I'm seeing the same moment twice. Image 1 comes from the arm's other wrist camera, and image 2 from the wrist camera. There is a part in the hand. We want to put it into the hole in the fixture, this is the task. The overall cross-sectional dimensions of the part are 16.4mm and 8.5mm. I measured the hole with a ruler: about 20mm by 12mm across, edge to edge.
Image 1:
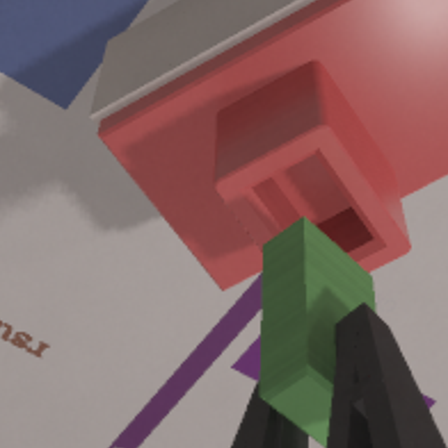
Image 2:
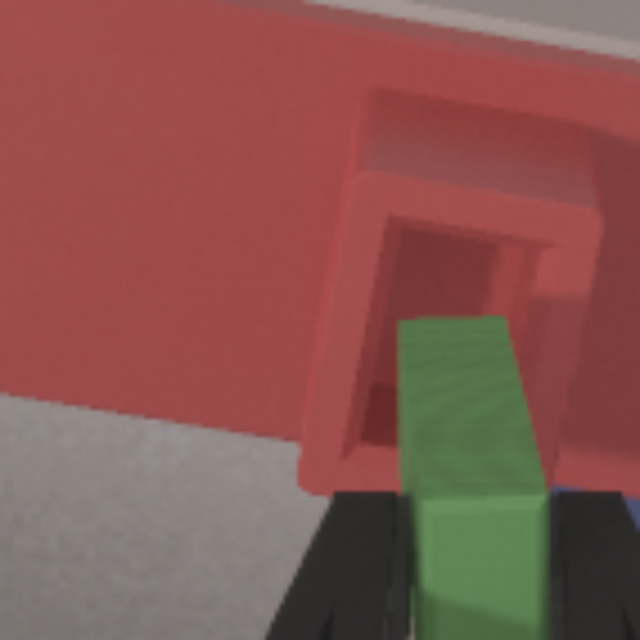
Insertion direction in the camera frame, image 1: [-0.06, -0.41, 0.91]
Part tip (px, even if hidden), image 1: (318, 257)
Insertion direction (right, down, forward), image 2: [-0.02, -0.19, 0.98]
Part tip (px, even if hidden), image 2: (451, 410)
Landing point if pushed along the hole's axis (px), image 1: (314, 218)
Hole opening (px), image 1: (314, 218)
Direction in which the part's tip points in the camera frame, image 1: [-0.03, -0.46, 0.89]
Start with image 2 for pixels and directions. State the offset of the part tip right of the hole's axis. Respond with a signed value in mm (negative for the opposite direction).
0
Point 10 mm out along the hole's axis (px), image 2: (451, 408)
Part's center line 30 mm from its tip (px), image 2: (483, 602)
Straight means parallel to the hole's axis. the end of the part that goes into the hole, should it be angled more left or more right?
right
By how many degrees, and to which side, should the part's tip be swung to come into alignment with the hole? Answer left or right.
3 degrees, right
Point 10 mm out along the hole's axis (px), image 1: (318, 256)
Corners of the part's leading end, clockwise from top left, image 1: (269, 242), (303, 218), (365, 273), (332, 296)
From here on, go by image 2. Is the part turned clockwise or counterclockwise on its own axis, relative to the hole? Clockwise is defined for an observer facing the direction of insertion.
Counterclockwise
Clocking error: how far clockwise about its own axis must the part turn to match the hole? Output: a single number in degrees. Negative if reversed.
11
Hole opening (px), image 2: (449, 355)
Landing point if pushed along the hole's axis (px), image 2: (449, 355)
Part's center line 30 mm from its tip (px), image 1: (324, 406)
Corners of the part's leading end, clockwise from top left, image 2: (407, 324), (494, 321), (494, 495), (409, 499)
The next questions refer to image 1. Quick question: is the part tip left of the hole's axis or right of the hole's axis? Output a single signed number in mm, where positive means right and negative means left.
0
